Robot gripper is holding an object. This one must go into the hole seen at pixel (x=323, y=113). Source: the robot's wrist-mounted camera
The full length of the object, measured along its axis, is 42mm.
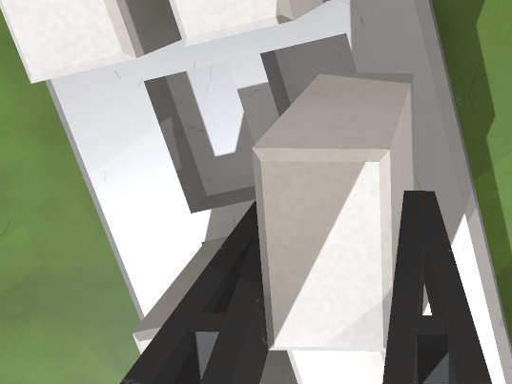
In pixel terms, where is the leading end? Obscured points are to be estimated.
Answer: [369, 146]
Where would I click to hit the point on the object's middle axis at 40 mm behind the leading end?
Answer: [327, 251]
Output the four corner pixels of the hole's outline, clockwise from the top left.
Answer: [259, 53], [346, 32], [383, 171], [301, 189]
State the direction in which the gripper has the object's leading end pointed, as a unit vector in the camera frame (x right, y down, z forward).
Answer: [0.02, -0.35, 0.94]
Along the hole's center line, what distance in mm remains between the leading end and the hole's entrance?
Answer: 10.2 mm
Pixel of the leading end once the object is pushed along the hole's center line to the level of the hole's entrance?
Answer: [376, 129]
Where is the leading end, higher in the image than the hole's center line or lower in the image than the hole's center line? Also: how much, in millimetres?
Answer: lower, 2.5 mm
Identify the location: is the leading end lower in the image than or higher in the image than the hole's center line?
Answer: lower
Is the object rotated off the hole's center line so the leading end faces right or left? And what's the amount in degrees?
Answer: right, 0.2°
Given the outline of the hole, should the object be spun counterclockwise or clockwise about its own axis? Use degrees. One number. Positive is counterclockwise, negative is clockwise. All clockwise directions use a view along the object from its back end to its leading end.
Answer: 13.4
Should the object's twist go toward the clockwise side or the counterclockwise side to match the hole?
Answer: counterclockwise
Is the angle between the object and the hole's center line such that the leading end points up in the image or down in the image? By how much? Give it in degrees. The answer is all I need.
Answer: up, 0.5°
